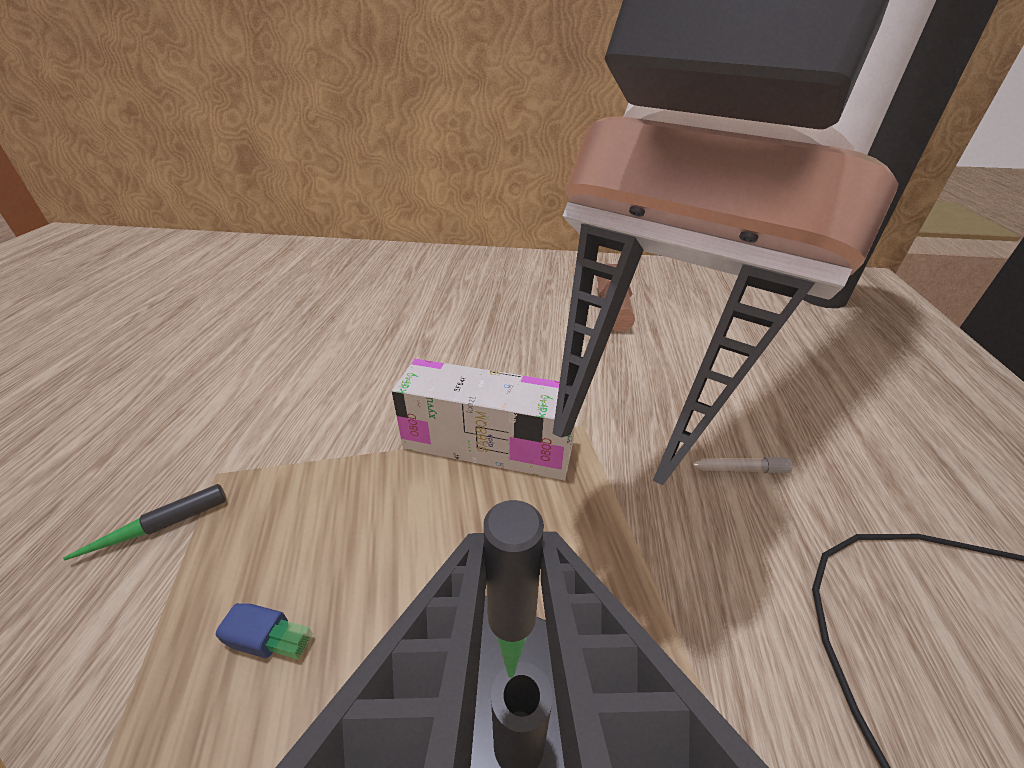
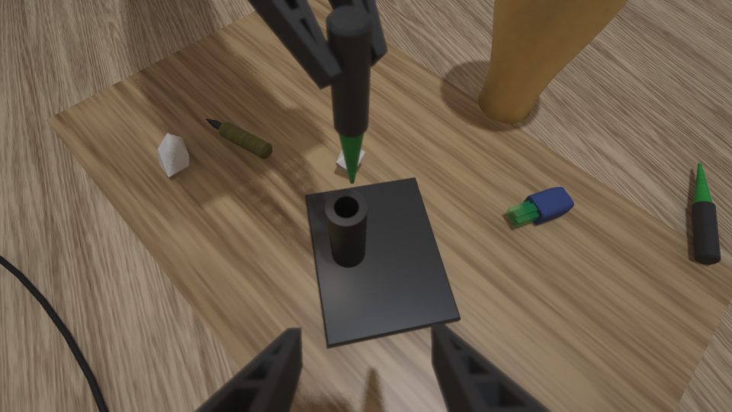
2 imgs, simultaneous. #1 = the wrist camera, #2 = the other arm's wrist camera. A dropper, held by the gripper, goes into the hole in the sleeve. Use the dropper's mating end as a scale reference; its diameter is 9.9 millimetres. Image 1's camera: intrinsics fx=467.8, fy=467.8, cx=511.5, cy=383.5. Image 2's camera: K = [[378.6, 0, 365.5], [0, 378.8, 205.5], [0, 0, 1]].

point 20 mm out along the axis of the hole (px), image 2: (345, 183)
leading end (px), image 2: (352, 182)
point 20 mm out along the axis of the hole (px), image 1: (523, 670)
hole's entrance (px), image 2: (346, 207)
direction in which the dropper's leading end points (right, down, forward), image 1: [-0.01, 0.78, 0.62]
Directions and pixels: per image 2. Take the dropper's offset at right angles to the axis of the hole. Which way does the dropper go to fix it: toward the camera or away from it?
Toward the camera, 2.1 mm.
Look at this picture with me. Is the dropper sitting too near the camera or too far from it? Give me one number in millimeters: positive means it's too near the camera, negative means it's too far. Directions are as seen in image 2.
-2.1 mm
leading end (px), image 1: (511, 674)
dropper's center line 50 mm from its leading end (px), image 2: (350, 94)
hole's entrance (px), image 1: (521, 695)
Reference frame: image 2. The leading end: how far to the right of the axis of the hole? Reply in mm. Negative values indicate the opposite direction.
+2.9
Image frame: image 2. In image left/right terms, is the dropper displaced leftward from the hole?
No
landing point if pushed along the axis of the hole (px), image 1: (510, 696)
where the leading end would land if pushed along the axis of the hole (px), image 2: (352, 203)
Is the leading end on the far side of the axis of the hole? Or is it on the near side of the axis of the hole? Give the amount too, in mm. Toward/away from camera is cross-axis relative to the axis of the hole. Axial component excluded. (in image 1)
near side, 0.5 mm
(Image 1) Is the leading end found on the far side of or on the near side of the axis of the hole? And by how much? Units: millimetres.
near side, 0.5 mm
